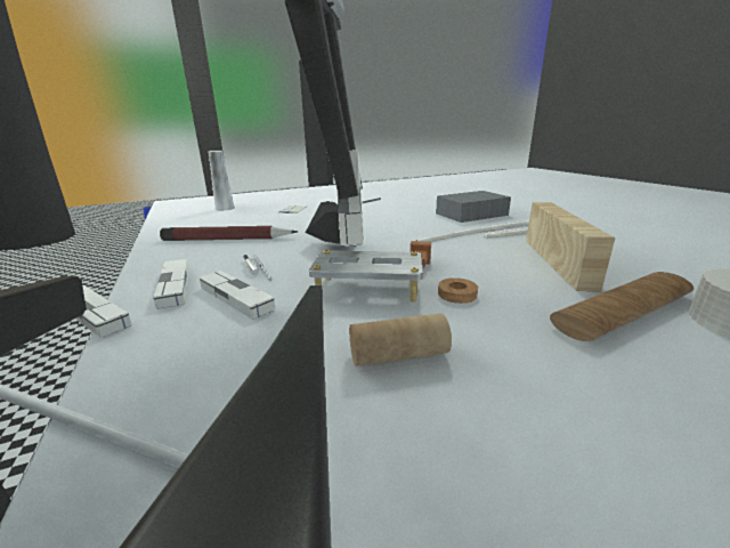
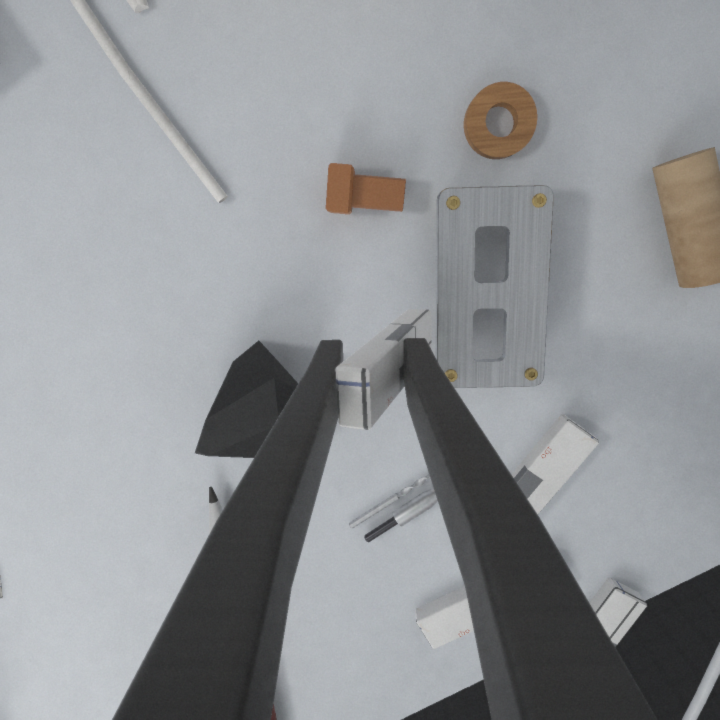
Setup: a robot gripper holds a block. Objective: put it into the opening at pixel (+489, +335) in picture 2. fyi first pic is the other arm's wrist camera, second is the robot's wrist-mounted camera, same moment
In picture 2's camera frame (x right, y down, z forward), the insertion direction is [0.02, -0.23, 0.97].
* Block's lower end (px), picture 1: [352, 245]
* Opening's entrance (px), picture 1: [343, 260]
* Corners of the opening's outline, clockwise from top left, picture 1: [331, 256], [359, 257], [357, 263], [327, 262]
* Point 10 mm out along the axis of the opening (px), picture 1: [343, 246]
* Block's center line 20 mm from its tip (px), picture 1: [351, 219]
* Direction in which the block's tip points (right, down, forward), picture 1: [0.06, 1.00, 0.05]
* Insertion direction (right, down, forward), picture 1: [0.02, 0.92, 0.39]
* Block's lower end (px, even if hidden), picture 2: [419, 331]
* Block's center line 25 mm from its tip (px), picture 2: [401, 349]
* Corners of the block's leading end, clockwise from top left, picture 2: [409, 310], [429, 311], [429, 351], [410, 350]
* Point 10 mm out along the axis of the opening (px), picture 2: [495, 340]
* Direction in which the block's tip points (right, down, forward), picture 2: [0.35, -0.30, 0.89]
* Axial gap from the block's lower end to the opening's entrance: 2.1 mm
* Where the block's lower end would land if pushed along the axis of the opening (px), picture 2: [419, 330]
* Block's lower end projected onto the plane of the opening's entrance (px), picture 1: [352, 247]
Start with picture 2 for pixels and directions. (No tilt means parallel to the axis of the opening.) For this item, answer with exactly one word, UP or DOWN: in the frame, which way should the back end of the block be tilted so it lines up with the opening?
UP
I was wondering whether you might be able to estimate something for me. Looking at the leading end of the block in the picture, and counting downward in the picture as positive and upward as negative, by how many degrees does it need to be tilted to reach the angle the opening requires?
+5°
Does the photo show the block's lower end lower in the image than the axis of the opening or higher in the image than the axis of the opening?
Higher
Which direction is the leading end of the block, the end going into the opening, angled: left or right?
right
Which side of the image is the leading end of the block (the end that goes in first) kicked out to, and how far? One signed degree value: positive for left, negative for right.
-19°
